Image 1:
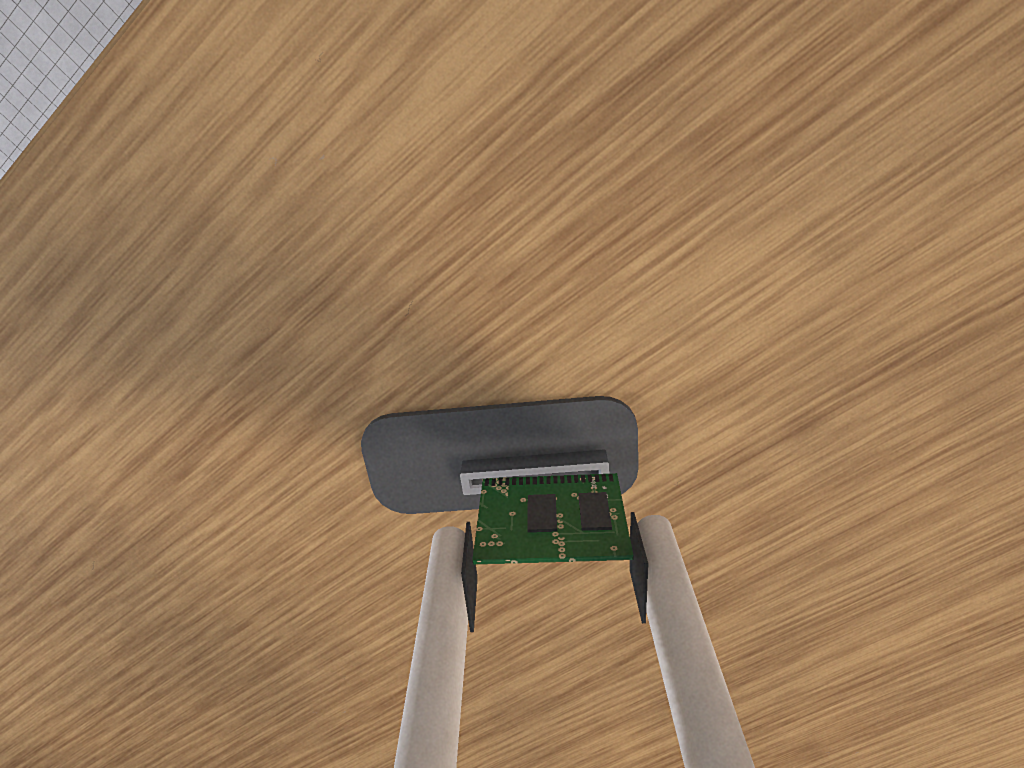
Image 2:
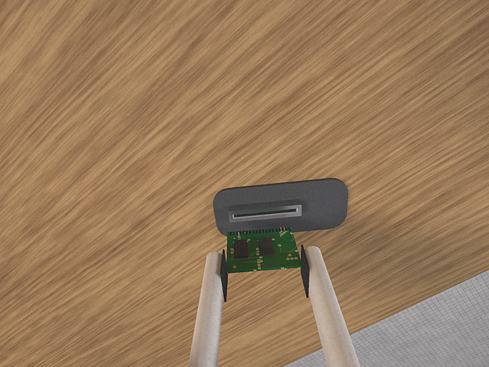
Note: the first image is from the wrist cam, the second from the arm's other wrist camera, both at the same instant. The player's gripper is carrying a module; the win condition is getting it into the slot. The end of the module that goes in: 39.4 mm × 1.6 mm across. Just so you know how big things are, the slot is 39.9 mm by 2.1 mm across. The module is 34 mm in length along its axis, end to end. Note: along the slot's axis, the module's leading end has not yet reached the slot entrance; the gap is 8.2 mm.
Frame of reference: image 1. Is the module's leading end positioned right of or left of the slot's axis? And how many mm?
right, 4 mm
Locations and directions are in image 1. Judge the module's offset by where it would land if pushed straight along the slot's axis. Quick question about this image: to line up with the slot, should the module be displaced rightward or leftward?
It should be displaced leftward.
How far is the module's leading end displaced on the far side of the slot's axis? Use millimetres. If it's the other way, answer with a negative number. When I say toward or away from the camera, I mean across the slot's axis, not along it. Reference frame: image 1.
-6
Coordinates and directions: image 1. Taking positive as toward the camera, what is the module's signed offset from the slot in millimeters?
+6 mm
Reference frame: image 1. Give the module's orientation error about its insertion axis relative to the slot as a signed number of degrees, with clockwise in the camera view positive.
2°
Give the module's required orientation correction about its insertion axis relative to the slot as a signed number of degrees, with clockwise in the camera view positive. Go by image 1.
-2°
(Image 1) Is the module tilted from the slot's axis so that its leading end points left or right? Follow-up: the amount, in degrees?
right, 1°
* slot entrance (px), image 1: [534, 479]
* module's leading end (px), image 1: [549, 477]
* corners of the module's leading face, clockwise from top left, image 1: [483, 477], [616, 472], [616, 477], [483, 482]
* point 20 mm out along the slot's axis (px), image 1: [536, 521]
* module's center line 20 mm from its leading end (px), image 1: [551, 523]
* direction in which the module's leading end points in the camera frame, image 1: [0.03, -0.47, 0.88]
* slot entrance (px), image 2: [265, 213]
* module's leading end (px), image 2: [259, 230]
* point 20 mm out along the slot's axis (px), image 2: [267, 233]
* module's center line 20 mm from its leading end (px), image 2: [262, 252]
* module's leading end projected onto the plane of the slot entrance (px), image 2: [258, 222]
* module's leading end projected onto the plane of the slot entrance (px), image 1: [548, 461]
